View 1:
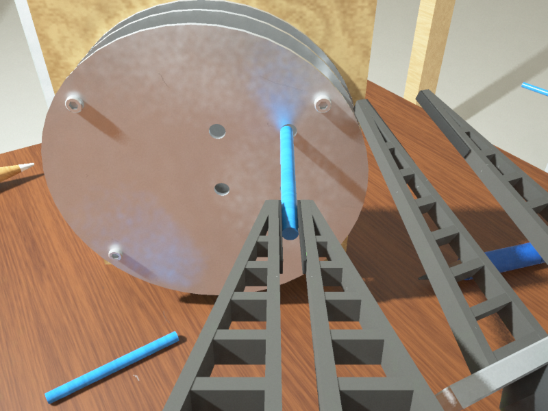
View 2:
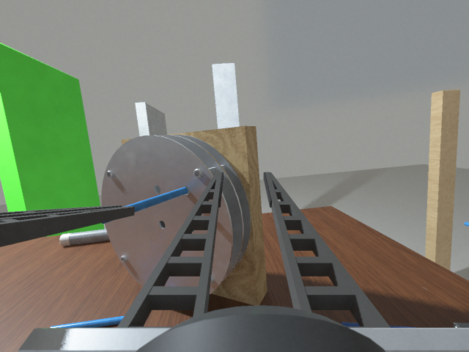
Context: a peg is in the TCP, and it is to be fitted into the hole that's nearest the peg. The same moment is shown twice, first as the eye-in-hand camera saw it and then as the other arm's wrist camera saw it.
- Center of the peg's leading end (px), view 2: (185, 190)
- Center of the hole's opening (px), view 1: (288, 131)
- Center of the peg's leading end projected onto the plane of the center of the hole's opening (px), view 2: (185, 190)
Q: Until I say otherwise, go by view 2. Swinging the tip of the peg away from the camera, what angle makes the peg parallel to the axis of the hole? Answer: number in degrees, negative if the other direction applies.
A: 0
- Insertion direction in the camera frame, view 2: [0.46, -0.17, 0.87]
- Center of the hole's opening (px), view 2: (186, 190)
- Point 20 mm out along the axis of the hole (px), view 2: (166, 197)
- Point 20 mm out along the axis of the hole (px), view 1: (289, 157)
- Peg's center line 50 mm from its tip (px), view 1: (289, 205)
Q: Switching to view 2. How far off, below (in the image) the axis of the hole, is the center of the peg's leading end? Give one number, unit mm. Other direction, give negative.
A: -0.2
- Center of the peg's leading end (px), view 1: (286, 131)
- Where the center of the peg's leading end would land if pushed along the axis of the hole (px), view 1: (286, 131)
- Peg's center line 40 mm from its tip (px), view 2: (141, 205)
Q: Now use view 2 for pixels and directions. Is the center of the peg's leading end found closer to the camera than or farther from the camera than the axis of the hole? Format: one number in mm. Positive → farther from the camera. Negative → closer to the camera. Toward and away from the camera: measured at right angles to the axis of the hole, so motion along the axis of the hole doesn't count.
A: +0.8
